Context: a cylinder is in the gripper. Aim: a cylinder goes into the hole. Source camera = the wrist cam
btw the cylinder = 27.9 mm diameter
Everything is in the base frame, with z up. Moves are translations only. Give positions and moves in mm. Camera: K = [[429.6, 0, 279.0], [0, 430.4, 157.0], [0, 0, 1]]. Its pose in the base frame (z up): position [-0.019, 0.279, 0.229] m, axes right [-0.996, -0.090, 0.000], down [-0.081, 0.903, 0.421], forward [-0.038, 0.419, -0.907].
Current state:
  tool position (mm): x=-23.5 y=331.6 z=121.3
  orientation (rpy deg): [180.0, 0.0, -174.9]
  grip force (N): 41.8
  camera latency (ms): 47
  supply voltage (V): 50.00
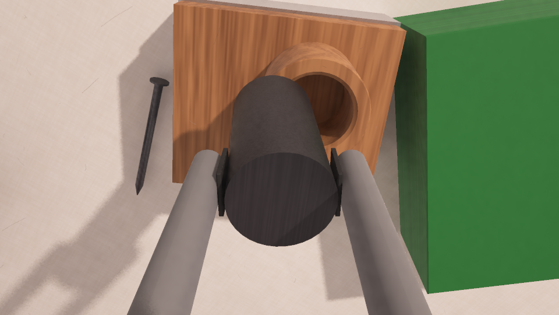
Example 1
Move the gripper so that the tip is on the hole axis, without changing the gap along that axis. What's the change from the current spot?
x=-15.8 y=0.3 z=0.0
